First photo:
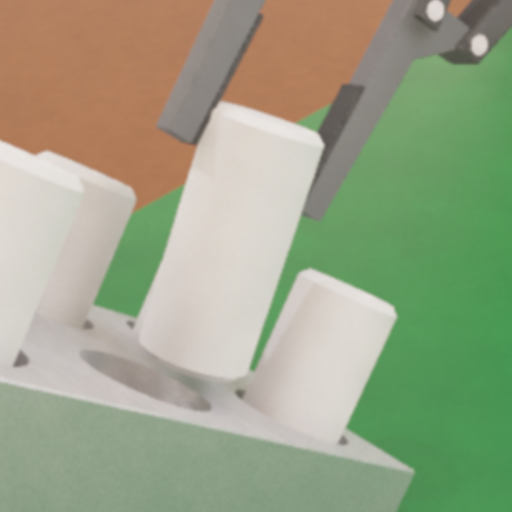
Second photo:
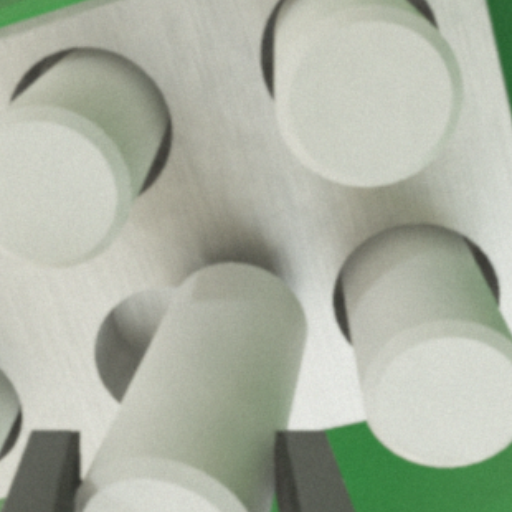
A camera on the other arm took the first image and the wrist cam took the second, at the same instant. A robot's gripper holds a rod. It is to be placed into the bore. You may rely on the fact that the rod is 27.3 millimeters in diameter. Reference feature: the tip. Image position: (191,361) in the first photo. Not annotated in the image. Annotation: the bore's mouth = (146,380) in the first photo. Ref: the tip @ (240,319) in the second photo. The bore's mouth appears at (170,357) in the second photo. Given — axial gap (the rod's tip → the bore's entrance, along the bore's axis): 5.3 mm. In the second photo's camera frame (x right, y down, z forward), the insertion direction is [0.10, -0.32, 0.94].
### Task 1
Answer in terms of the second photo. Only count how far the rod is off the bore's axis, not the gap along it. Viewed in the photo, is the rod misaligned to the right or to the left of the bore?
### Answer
Right
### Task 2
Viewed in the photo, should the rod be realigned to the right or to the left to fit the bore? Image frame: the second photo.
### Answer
Left
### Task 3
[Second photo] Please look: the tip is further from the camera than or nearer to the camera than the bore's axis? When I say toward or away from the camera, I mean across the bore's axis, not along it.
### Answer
Nearer
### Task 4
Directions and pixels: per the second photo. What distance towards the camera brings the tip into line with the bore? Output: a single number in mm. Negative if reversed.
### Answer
-14.2
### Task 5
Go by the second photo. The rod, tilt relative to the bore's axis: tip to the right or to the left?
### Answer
Right
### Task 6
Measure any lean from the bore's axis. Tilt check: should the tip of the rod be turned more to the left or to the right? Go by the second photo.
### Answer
left
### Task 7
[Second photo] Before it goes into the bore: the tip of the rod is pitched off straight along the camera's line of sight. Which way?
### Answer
Toward the lens
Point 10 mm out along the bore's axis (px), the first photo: (163,340)
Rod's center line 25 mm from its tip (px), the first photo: (222,264)
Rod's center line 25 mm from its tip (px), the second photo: (213,394)
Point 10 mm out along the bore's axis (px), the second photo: (165,383)
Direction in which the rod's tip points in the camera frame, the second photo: [0.25, -0.38, 0.89]
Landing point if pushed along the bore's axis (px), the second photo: (241,307)
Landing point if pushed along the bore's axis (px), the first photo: (182,381)
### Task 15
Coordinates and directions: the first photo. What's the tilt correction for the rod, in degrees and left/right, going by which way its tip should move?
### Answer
6° left
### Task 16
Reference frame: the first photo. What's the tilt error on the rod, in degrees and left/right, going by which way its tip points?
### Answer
6° right
